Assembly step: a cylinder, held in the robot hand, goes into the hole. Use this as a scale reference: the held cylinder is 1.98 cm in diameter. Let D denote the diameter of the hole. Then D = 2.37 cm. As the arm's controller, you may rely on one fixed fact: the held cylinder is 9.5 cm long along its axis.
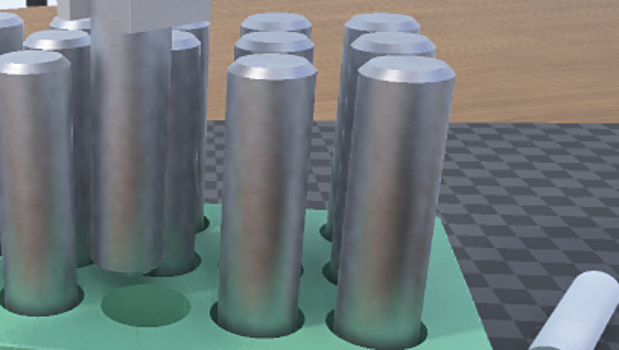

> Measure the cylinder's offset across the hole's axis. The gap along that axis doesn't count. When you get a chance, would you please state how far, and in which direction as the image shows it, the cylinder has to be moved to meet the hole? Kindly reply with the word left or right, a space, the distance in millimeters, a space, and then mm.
right 5 mm
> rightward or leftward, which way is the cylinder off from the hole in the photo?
leftward
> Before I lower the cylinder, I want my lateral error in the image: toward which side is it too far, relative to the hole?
The left.
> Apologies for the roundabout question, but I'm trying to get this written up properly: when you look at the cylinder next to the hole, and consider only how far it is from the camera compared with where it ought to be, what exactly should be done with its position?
Move it closer to the camera
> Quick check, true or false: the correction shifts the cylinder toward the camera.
True
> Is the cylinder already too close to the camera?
No
